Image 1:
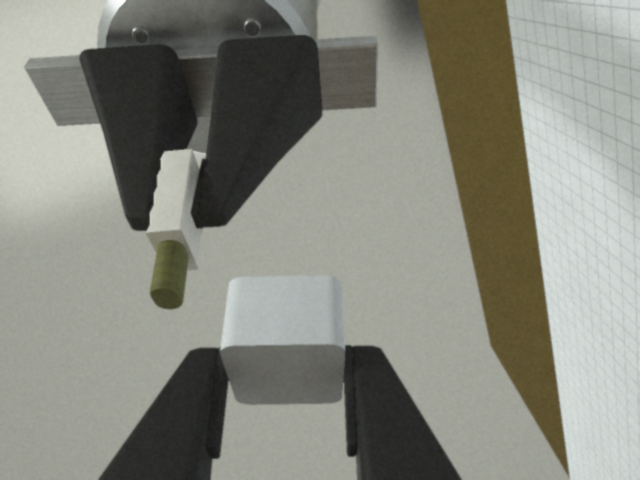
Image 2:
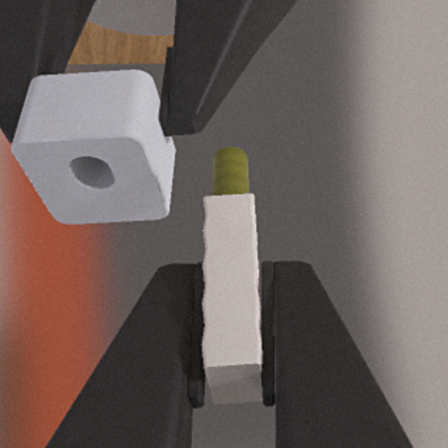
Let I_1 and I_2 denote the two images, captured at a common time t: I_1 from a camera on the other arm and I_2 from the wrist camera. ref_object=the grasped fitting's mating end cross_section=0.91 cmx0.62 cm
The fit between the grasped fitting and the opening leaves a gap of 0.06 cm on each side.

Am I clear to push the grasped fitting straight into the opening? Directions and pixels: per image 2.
Not yet. Swing the grasped fitting's rear end 2° left and 2° farther from the camera, pivoting on its tip. Twist it 3° counterclockwise, as seen from its rear end. Shift the grasped fitting 24.5 mm left and 8.5 mm farther from the camera. Then push it straight in.

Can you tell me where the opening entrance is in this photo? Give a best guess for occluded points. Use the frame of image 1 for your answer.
(285, 302)

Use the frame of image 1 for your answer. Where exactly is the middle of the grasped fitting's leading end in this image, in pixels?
(166, 299)

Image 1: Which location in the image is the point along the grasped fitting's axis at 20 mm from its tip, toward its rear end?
(176, 229)

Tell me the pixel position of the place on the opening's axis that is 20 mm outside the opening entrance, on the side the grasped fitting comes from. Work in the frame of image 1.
(288, 234)

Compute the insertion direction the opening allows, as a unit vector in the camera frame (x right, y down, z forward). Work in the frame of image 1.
[0.02, 0.77, -0.64]

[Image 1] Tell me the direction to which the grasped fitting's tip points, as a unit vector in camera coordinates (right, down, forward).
[0.07, 0.78, -0.62]

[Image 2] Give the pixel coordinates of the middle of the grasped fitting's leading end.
(230, 162)

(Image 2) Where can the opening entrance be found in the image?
(92, 173)

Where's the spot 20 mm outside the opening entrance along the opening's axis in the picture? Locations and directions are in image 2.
(73, 271)

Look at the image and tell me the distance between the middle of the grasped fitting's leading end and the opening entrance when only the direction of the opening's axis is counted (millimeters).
0.4

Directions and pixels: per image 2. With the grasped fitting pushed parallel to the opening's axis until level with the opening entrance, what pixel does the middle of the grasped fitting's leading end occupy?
(230, 160)

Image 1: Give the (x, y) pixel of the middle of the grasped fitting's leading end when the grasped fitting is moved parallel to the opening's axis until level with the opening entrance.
(166, 300)
